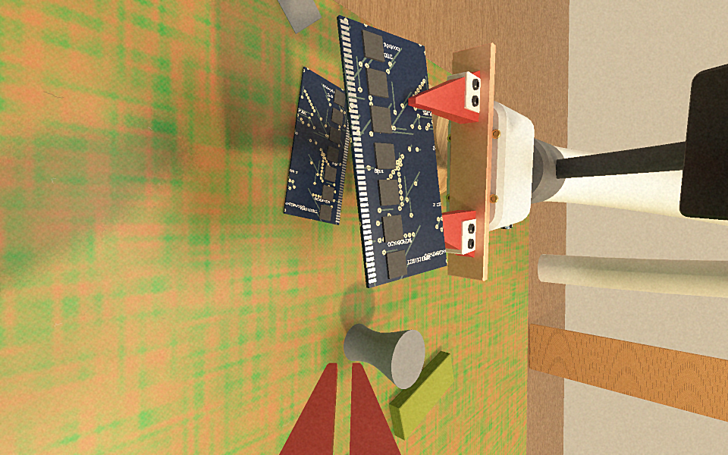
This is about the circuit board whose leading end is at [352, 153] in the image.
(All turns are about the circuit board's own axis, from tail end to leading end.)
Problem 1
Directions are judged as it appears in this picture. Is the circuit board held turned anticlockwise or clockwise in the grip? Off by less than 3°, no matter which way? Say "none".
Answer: anticlockwise

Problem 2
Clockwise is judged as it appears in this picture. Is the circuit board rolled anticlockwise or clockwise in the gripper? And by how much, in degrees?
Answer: 8° anticlockwise

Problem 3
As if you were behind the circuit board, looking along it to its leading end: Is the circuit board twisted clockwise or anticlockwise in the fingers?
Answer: clockwise
